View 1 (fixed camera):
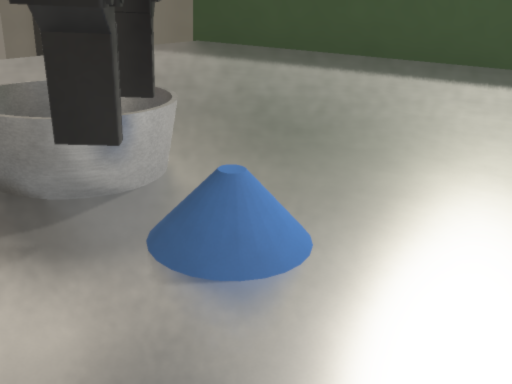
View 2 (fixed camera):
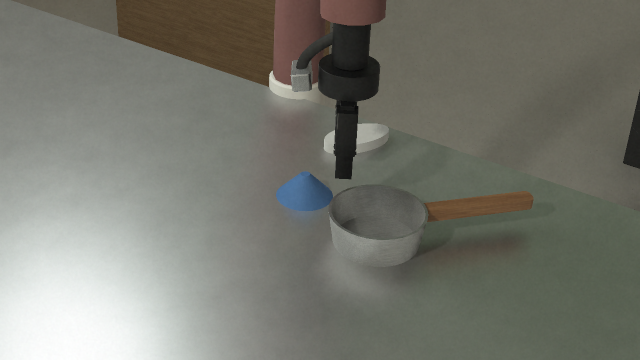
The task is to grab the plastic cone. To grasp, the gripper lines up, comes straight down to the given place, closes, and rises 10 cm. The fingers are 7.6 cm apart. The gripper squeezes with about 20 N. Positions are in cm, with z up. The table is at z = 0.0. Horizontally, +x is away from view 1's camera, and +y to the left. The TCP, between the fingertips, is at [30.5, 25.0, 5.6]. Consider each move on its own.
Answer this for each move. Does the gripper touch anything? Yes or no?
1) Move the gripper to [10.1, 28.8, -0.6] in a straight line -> Yes
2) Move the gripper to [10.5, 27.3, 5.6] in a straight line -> No
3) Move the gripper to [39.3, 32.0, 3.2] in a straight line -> Yes
